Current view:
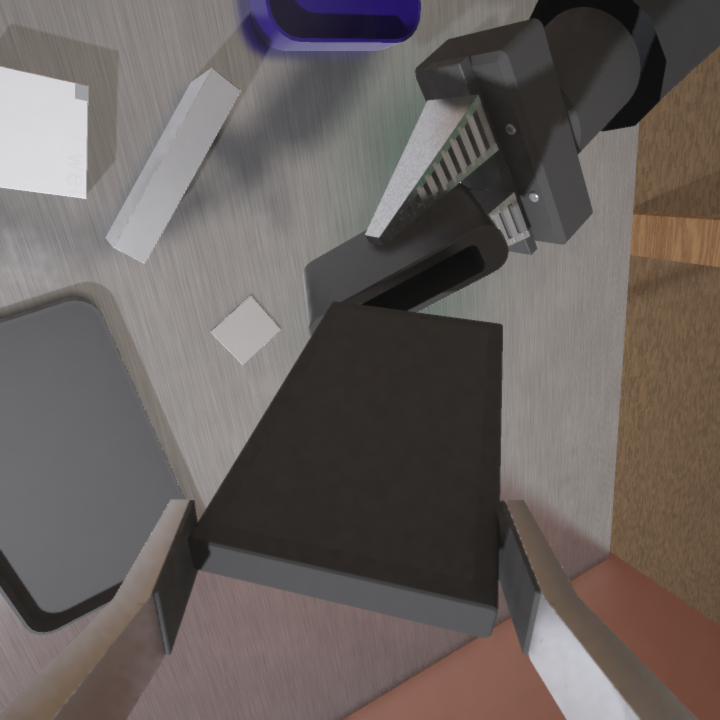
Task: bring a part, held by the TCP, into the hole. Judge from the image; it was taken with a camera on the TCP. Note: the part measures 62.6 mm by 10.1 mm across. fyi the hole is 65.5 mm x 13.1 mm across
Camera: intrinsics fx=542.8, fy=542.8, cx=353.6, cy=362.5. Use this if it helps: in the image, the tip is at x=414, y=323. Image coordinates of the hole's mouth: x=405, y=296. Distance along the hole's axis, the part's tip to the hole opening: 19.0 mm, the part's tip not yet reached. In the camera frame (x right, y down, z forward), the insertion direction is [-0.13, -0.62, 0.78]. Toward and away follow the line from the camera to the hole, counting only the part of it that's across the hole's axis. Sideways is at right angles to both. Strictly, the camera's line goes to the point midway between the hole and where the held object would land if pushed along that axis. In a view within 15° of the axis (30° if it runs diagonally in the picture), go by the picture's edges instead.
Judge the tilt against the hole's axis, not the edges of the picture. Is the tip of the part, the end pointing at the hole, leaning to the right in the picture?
Yes
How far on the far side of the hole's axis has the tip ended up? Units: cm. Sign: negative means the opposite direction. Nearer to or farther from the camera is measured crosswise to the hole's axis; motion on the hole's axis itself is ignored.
-0.02
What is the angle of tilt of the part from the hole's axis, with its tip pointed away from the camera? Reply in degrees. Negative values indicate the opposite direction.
13
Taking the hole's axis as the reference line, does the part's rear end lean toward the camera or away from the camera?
Toward
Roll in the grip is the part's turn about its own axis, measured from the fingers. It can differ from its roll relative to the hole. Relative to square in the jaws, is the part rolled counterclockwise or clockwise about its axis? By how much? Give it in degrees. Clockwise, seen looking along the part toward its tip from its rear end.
Clockwise, 1 deg
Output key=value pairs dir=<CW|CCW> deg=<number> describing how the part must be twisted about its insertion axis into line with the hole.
dir=CCW deg=30
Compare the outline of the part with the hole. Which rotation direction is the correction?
Counterclockwise
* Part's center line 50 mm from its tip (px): x=389, y=404
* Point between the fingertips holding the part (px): x=347, y=528
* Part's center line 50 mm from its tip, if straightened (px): x=450, y=419
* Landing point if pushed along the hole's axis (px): x=403, y=296
